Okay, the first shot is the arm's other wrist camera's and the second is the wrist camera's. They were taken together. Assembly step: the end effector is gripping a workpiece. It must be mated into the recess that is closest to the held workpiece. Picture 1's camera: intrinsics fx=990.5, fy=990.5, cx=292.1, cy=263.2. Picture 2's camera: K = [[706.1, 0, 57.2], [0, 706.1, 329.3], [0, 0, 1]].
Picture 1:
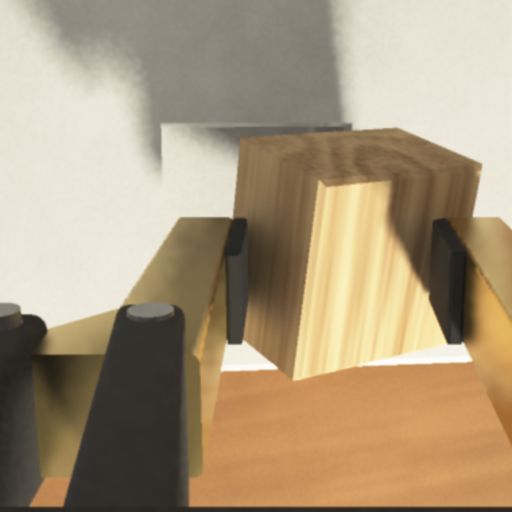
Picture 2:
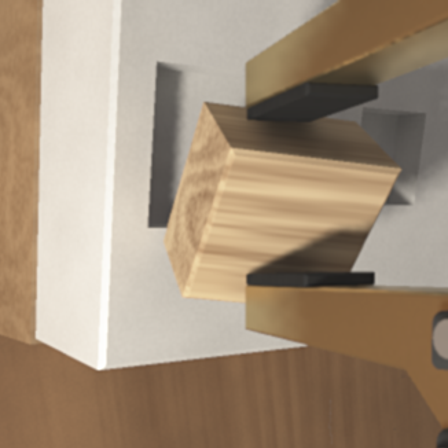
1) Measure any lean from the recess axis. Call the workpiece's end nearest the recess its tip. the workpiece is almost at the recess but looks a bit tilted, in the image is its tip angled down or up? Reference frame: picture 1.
its tip is angled up.
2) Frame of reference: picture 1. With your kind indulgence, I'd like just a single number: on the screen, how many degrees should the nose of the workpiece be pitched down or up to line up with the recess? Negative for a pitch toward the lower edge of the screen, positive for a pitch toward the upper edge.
-19°
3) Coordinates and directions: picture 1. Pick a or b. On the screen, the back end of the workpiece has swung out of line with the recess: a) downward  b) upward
a
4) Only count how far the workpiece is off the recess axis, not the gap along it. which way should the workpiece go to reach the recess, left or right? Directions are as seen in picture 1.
left
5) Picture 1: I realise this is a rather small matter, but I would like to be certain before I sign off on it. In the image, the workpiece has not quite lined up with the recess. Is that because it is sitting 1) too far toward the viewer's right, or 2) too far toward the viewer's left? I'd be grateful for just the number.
1
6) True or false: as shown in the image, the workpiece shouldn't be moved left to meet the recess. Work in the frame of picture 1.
False
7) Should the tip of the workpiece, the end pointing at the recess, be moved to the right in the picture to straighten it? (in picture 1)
Yes
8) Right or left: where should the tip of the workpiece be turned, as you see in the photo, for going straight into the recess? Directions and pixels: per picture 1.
right
